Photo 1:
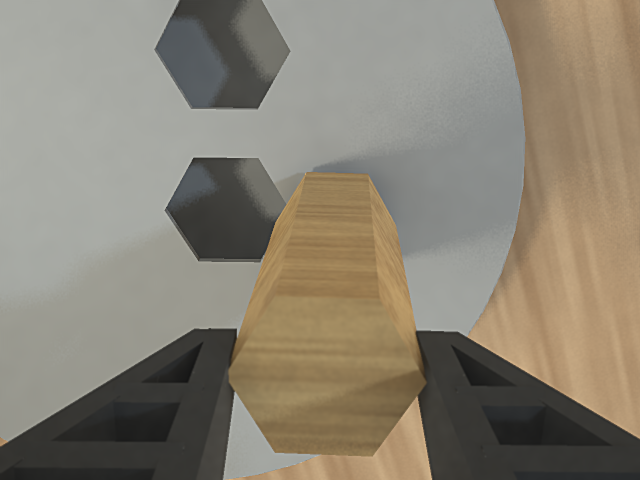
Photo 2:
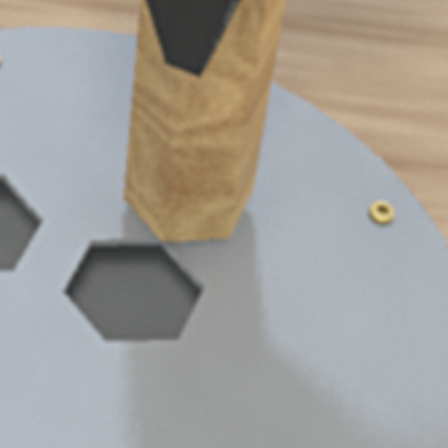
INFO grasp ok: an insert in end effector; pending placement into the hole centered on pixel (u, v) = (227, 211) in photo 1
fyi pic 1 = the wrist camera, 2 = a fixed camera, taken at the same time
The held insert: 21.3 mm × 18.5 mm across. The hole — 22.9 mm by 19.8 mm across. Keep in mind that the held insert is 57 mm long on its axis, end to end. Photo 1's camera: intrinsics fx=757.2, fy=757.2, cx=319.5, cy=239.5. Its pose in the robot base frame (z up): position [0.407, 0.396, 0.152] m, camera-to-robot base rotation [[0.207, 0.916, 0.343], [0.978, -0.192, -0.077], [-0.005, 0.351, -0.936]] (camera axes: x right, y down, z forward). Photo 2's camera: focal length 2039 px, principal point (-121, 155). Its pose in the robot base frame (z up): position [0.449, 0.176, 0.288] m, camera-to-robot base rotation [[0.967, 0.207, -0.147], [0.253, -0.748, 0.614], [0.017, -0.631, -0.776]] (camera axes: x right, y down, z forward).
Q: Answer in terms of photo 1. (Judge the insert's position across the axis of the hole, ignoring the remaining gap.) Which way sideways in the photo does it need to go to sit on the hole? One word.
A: left
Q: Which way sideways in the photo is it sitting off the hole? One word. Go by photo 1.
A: right
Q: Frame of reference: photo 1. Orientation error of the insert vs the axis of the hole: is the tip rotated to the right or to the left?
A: Right
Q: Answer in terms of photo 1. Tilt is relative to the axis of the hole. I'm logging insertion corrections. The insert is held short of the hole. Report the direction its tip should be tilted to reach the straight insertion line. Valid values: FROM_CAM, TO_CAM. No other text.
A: TO_CAM
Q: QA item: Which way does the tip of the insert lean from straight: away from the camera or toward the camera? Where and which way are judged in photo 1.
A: The tip leans 2.3° away from the camera.
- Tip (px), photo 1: (335, 223)
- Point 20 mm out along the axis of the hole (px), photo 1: (212, 251)
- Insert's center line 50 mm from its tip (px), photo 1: (327, 348)
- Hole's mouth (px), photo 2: (133, 289)
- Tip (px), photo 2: (188, 194)
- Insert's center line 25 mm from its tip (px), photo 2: (200, 95)
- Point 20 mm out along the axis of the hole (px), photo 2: (148, 212)
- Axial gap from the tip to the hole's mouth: 0.30 cm
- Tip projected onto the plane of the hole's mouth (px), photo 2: (185, 205)
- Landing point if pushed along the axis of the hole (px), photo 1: (335, 218)
